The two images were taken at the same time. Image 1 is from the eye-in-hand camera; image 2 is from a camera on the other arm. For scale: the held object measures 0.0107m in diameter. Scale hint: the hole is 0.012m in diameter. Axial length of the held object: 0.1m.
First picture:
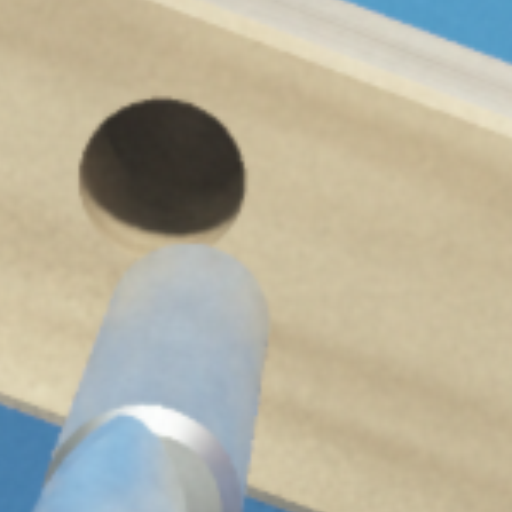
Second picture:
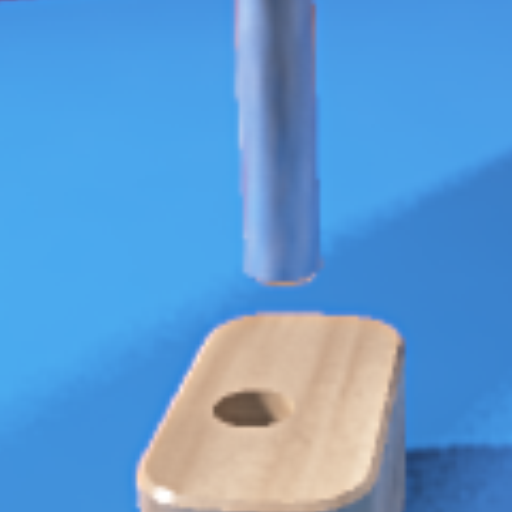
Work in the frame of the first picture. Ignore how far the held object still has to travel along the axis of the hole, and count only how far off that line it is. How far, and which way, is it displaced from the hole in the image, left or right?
3.0 mm right

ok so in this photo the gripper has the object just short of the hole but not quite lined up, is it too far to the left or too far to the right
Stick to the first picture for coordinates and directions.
too far to the right

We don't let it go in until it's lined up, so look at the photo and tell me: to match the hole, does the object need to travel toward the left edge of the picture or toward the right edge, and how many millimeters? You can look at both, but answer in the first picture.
Toward the left edge, 3.0 mm

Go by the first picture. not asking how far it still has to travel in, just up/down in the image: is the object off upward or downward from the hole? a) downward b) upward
a
